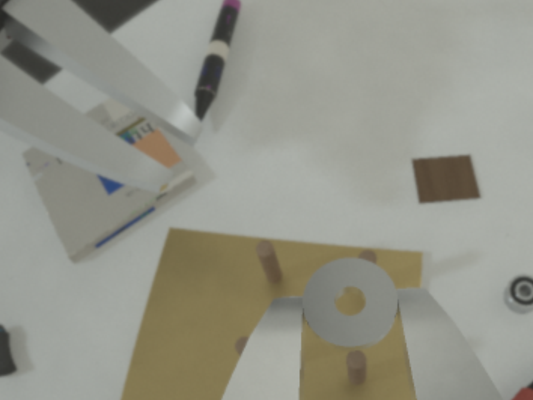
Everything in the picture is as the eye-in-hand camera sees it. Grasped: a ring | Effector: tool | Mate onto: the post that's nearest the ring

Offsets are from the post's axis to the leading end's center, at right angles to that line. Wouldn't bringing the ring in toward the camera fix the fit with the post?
No
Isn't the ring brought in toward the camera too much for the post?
Yes
